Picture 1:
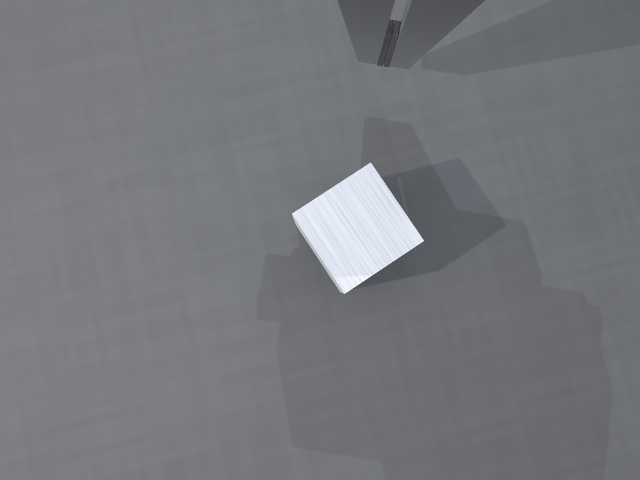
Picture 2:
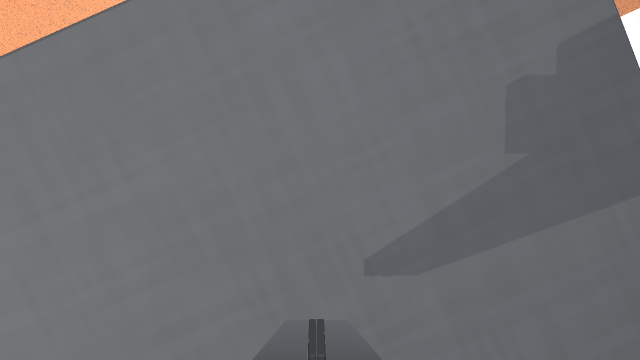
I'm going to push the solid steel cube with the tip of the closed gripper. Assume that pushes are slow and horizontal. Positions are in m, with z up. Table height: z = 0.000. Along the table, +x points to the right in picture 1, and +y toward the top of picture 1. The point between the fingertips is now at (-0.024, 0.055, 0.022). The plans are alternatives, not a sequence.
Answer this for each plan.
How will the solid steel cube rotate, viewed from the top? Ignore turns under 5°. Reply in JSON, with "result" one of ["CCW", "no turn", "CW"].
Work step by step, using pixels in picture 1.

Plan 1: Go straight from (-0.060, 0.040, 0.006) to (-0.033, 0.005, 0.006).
Center of mass: (354, 232)
Path: (291, 112) to (358, 197)
Looking along the push, its line passes 0.011 m left of the center of mass.
Pushing on the left turns it clockwise.
Answer: {"result": "CW"}

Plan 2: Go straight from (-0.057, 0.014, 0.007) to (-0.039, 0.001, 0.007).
Center of mass: (354, 232)
Path: (298, 174) to (342, 206)
Looking along the push, its line passes 0.007 m left of the center of mass.
Pushing on the left turns it clockwise.
Answer: {"result": "CW"}

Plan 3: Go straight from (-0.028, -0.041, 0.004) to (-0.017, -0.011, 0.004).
Center of mass: (354, 232)
Path: (369, 313) to (397, 236)
Looking along the push, its line passes 0.017 m right of the center of mass.
Pushing on the right turns it counterclockwise.
Answer: {"result": "CCW"}

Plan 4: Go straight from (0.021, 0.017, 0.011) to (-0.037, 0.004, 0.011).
Center of mass: (354, 232)
Path: (496, 164) to (349, 196)
Looking along the push, its line passes 0.015 m right of the center of mass.
Pushing on the right turns it counterclockwise.
Answer: {"result": "CCW"}

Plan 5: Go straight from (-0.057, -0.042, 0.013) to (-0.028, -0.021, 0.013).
Center of mass: (354, 232)
Path: (297, 316) to (373, 260)
Looking along the push, its line passes 0.013 m right of the center of mass.
Pushing on the right turns it counterclockwise.
Answer: {"result": "CCW"}
